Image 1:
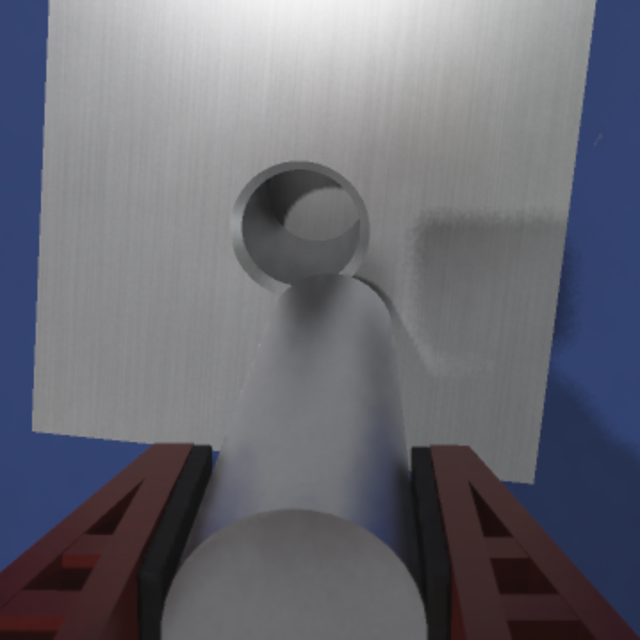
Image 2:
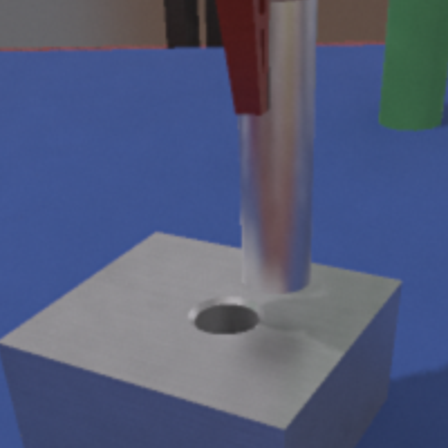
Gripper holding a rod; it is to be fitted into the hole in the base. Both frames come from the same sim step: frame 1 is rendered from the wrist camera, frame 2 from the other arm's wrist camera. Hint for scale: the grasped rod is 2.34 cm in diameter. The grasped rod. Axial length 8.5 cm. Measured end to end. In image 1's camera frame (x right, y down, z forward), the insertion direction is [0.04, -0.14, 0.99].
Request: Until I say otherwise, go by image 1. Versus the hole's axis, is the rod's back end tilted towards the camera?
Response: yes
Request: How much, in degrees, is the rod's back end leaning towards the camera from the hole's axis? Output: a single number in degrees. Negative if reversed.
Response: 2
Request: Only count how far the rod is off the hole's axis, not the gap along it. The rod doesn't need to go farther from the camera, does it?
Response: No, it doesn't.
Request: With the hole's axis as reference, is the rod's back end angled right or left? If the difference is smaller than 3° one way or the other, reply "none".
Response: none
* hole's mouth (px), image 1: (299, 230)
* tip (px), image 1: (329, 335)
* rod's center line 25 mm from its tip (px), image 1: (323, 385)
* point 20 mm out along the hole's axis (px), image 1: (288, 256)
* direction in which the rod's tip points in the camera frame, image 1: [0.00, -0.11, 0.99]
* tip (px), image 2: (277, 279)
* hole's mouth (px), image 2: (226, 315)
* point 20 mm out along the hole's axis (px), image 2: (224, 263)
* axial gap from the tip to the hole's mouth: 0.0135 m
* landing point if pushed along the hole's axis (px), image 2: (276, 314)
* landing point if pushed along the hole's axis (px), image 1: (334, 312)
